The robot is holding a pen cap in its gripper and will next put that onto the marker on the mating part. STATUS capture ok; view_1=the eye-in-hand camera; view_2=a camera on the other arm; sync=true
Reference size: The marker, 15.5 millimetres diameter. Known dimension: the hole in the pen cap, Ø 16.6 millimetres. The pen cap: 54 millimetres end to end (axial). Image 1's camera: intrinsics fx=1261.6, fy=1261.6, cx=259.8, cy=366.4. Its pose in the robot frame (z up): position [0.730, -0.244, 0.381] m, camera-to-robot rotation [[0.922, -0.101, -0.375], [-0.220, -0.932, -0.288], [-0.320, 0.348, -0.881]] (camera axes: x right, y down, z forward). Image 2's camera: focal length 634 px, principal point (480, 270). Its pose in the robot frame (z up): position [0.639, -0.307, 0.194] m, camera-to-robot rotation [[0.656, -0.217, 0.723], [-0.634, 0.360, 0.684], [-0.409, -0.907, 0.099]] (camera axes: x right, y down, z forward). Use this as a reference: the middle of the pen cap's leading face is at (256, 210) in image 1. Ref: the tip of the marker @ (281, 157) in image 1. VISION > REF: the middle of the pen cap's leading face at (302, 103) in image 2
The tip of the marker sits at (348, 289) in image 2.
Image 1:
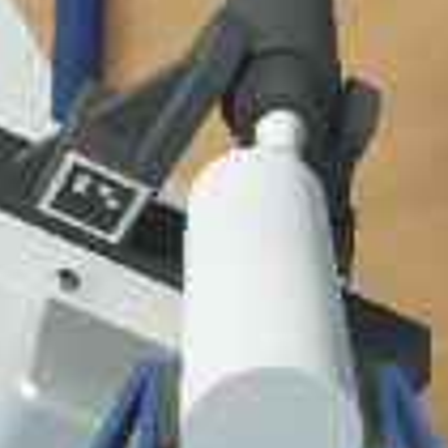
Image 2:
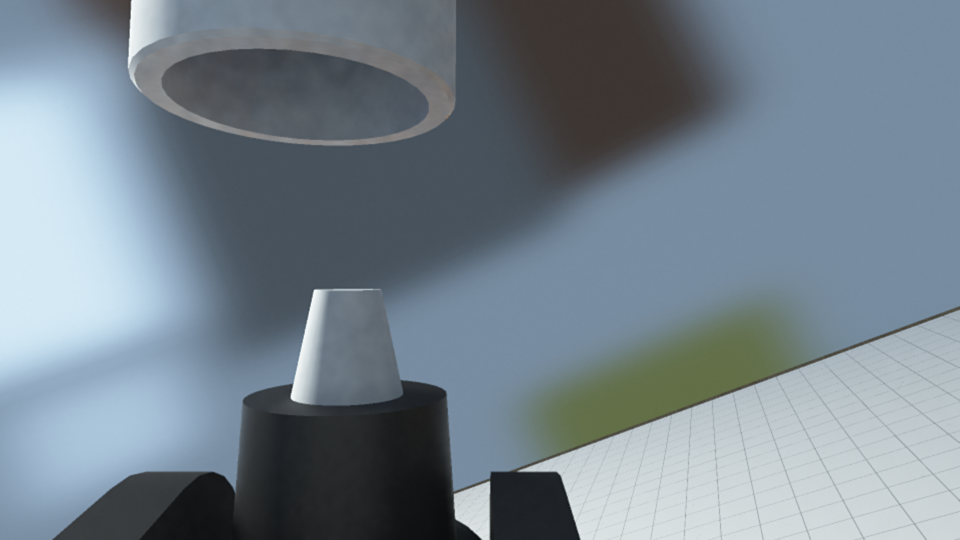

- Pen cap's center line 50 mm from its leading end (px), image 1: (270, 420)
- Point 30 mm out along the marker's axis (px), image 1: (283, 269)
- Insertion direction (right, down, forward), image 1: [0.01, -0.62, 0.78]
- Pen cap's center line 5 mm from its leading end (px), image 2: (304, 30)
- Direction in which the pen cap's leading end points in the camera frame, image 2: [0.00, 1.00, -0.09]
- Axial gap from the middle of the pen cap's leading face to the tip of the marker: 12.2 mm
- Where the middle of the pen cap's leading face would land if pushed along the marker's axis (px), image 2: (301, 290)
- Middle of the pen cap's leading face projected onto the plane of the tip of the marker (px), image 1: (257, 168)

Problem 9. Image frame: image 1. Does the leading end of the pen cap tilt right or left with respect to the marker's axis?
Left

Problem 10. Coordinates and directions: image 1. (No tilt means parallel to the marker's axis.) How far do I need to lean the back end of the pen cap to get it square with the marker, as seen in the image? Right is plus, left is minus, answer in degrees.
-2.3°

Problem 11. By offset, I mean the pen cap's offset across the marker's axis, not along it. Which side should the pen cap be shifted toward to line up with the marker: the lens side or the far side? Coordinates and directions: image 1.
the lens side

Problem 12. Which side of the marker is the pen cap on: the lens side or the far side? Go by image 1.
the far side

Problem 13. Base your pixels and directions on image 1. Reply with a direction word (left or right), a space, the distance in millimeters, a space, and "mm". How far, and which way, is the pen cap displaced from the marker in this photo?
left 3.7 mm

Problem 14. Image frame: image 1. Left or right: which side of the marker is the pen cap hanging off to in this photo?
left

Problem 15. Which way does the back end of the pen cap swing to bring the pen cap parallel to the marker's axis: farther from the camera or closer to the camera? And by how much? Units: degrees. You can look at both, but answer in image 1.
Farther, 3.7°

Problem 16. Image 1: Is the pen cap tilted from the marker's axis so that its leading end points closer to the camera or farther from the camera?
Farther

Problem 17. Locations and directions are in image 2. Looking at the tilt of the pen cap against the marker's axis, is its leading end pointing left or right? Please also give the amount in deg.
Left, 1.2°

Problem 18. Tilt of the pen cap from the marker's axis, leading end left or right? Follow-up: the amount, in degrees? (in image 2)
Left, 1.2°

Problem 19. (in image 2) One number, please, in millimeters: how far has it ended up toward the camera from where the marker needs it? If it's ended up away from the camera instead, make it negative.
+2.8 mm

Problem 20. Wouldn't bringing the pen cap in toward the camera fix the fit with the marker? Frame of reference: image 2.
No
